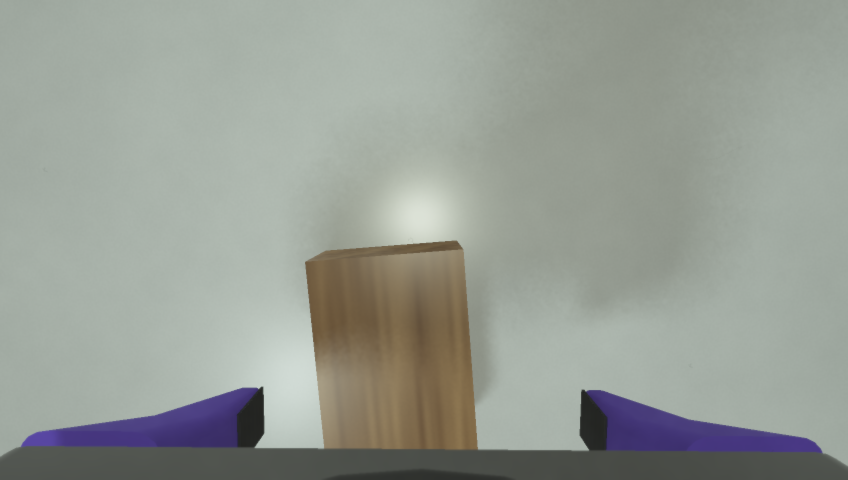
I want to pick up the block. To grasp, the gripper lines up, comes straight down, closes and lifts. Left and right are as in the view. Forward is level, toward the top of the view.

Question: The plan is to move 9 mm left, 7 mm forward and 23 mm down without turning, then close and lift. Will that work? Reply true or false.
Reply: true

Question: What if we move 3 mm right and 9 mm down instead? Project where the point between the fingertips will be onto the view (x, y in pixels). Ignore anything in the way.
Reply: (431, 395)

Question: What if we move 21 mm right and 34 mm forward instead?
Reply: (506, 276)
